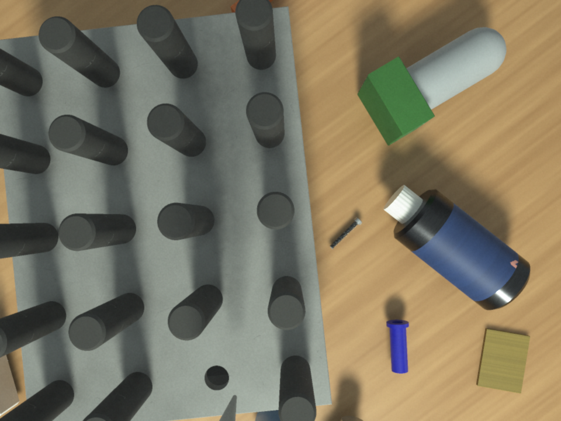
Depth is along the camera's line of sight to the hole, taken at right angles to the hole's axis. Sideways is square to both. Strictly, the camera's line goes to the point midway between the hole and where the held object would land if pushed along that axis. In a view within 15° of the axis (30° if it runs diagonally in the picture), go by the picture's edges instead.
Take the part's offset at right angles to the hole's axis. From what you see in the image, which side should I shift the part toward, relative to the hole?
The left

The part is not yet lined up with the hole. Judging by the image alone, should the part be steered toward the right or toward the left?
Toward the left

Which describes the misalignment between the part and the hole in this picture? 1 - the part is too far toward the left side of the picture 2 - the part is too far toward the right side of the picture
2
